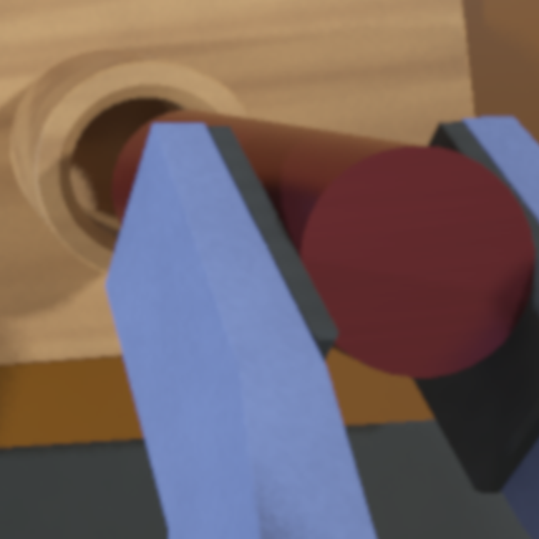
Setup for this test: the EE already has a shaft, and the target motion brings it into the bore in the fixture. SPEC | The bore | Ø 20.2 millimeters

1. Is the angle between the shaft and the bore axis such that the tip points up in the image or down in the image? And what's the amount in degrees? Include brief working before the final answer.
Tip at (192, 189)
30 mm back along its center line: (317, 229)
If it were straight, that would be at (278, 242)
The difference has a component of 14.1 px up in the image
At about 10.03 px/mm, that's 14.1 / 10.03 = 1.4 mm
Its rear end leans asin(1.4 / 30) = 3° that way, so its tip points down in the image
So: 3 degrees down
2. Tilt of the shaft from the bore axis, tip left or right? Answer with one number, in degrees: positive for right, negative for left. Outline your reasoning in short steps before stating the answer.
Tip at (192, 189)
30 mm back along its center line: (317, 229)
If it were straight, that would be at (278, 242)
The difference has a component of 39.7 px right
At about 10.77 px/mm, that's 39.7 / 10.77 = 3.7 mm
Its rear end leans asin(3.7 / 30) = 7° that way, so its tip points left
So: -7
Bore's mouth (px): (150, 172)
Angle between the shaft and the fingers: 38 degrees
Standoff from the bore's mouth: 13.0 mm
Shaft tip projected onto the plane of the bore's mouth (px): (164, 172)
